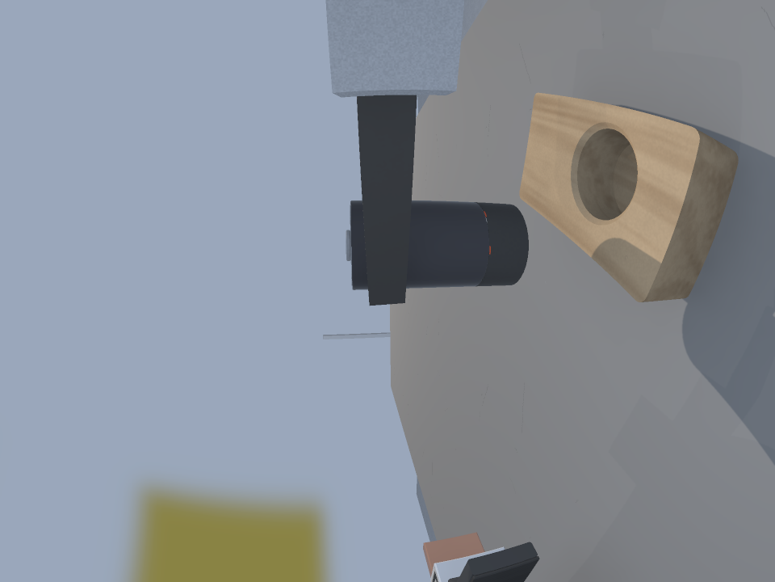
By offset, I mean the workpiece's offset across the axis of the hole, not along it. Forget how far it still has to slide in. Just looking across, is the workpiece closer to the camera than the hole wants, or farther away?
farther away

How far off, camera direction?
17 mm too far from the camera.

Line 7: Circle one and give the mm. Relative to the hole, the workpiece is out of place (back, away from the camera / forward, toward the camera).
Back, away from the camera, 17 mm

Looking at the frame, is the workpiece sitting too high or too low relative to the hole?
Too low

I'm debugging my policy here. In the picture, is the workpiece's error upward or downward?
Downward

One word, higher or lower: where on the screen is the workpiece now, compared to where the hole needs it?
lower
